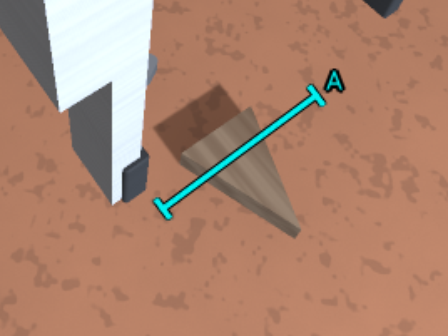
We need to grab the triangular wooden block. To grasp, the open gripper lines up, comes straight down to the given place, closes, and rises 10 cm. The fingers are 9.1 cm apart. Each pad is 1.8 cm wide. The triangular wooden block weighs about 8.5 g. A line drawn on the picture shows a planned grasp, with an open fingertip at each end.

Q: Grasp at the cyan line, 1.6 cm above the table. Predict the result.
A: A finger catches its edge, and pushes it aside.
